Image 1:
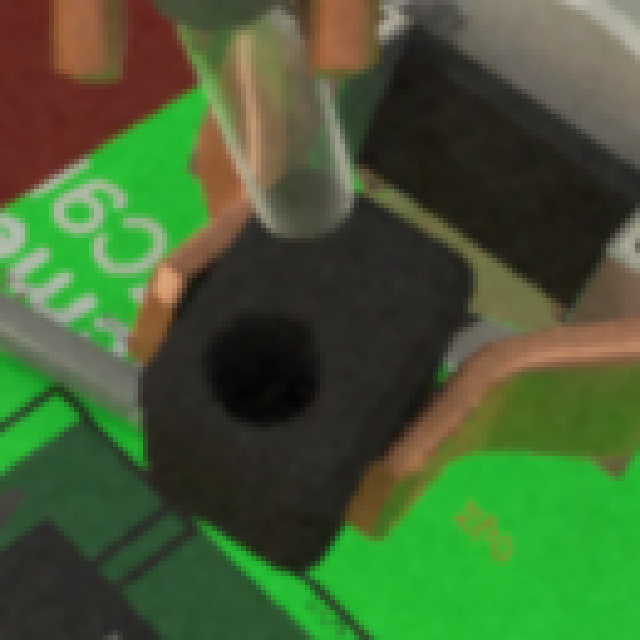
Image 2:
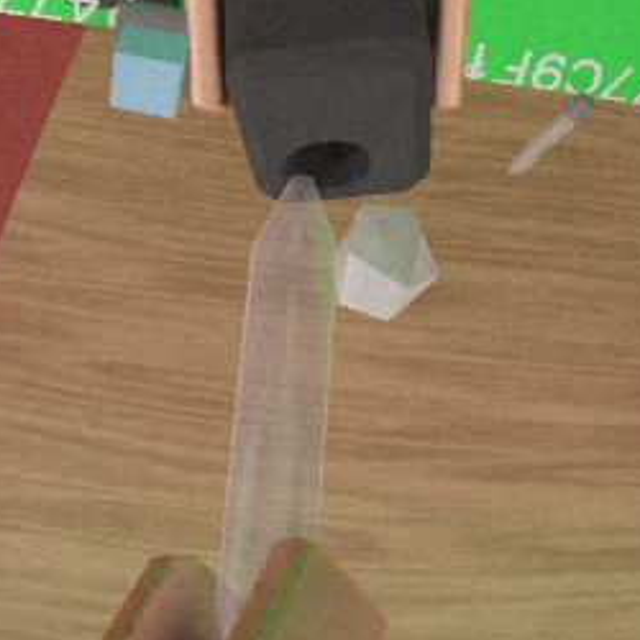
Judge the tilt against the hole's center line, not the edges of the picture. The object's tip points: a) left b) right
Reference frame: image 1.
b
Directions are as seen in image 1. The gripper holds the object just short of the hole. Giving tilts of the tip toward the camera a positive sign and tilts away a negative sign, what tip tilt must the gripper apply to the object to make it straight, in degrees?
+4°
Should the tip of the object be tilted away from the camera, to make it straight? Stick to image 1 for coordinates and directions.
No
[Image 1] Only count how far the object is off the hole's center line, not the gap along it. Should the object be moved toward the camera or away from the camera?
toward the camera
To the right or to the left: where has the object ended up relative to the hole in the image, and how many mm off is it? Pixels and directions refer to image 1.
To the right, 2.6 mm
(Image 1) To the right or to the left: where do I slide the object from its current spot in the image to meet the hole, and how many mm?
To the left, 2.6 mm
